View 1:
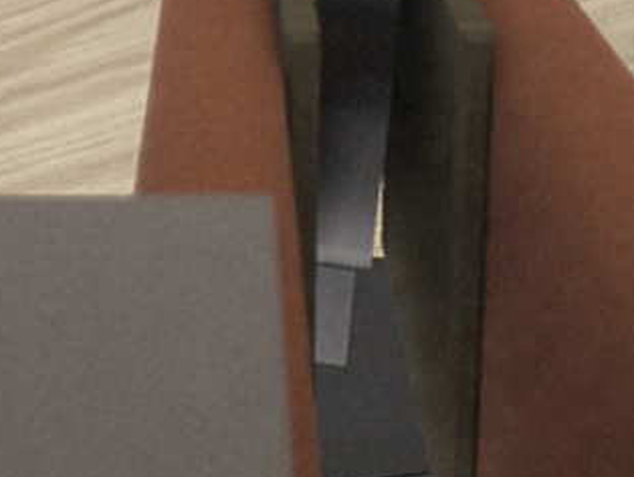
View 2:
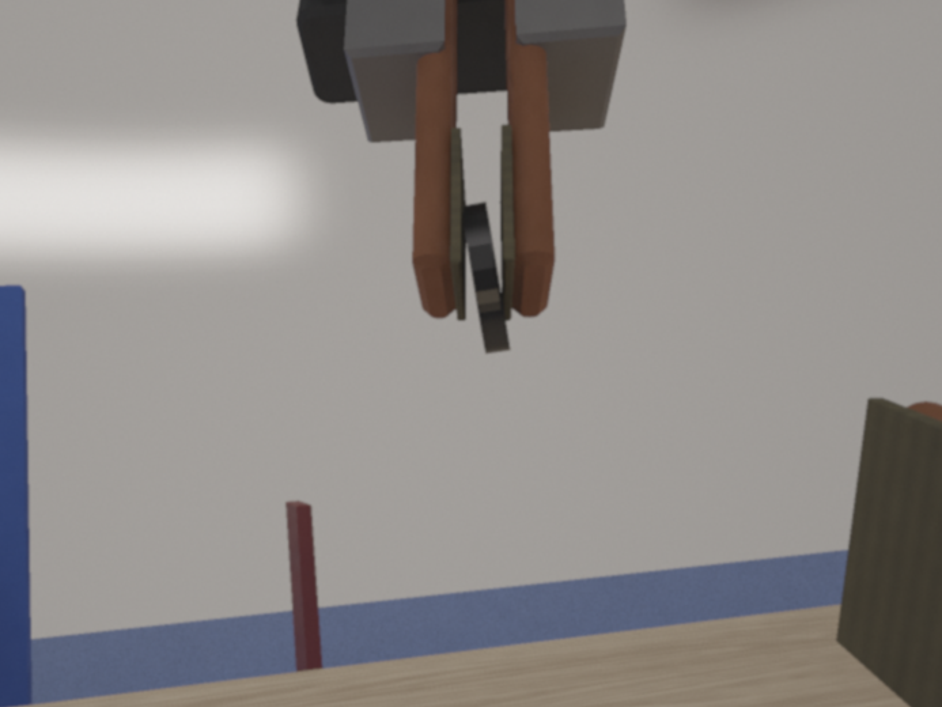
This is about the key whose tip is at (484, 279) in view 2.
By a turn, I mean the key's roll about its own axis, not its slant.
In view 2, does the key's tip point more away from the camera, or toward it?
toward

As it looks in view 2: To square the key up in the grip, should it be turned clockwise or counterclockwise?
clockwise

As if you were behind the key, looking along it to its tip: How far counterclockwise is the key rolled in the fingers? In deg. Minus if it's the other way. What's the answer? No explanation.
-8
